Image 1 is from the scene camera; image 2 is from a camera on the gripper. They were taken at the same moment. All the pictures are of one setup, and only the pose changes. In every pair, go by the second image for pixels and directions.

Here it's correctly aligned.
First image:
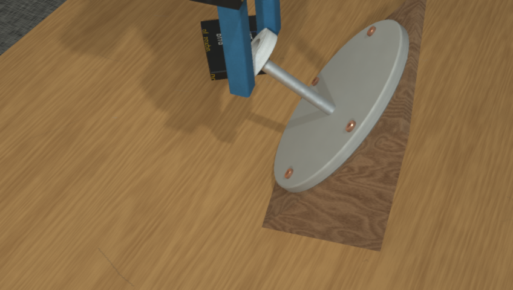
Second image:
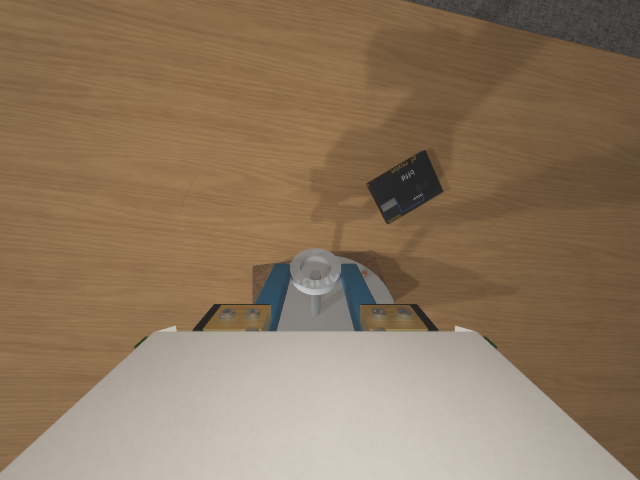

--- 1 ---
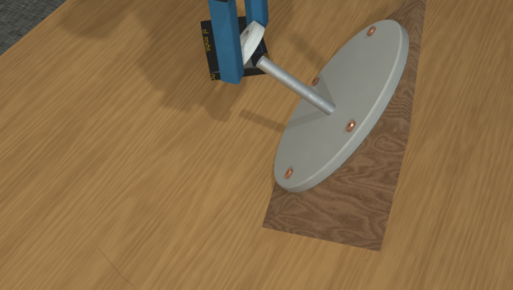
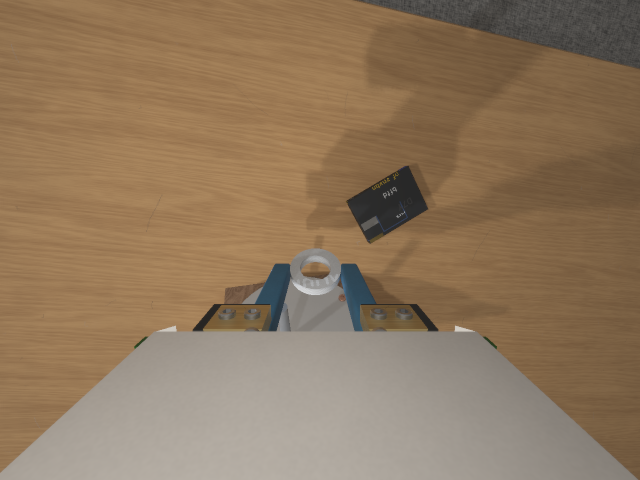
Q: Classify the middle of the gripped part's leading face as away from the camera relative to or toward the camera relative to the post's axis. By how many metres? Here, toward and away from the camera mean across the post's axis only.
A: 0.019 m away

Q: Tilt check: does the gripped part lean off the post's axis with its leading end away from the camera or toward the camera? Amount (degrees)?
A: 0°
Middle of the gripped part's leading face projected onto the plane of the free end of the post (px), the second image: [315, 276]
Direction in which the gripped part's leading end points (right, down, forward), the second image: [0.00, 0.71, 0.70]

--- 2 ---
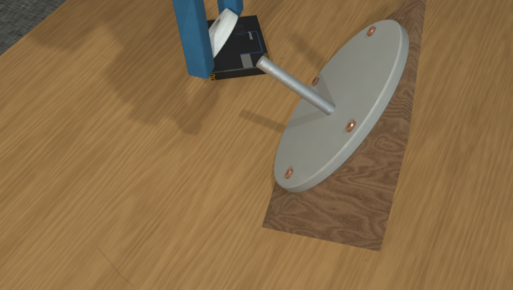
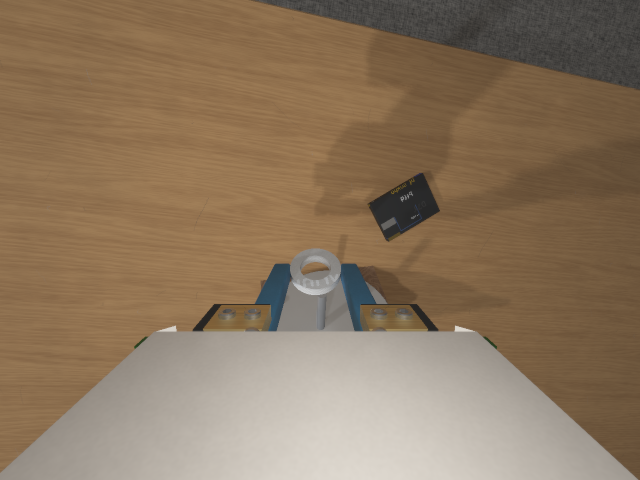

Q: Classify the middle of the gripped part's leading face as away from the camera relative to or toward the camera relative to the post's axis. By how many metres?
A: 0.000 m

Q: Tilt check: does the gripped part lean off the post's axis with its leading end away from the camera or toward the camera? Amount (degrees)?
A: 0°
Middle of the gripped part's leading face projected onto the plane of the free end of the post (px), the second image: [315, 293]
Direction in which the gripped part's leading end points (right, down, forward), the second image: [0.00, 0.71, 0.70]

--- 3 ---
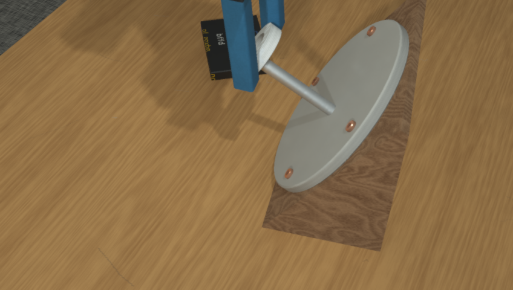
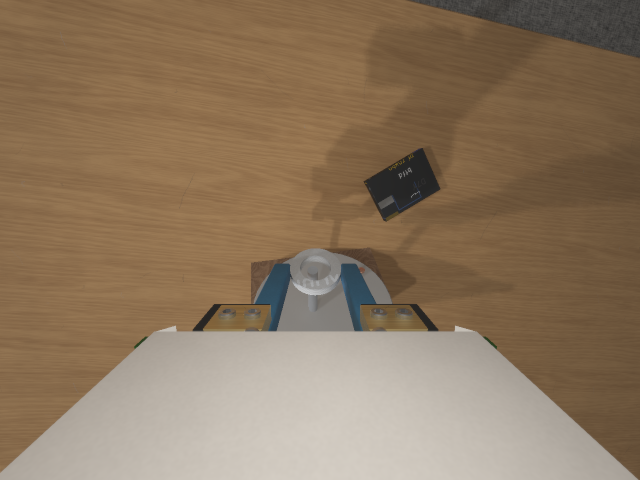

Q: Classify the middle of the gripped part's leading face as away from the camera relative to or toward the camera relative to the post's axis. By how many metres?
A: 0.003 m toward

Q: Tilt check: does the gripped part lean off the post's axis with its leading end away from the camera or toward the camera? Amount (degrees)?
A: 0°
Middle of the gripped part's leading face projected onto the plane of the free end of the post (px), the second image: [315, 274]
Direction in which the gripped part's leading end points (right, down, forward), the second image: [0.00, 0.70, 0.71]
